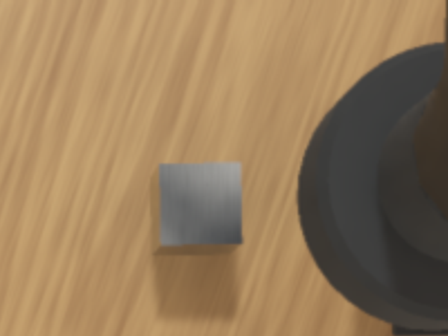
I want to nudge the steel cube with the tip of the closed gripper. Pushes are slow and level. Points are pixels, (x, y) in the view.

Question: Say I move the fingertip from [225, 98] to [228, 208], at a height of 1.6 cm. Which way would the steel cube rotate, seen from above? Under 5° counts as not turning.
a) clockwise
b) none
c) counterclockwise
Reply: a

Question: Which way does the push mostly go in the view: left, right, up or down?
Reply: down
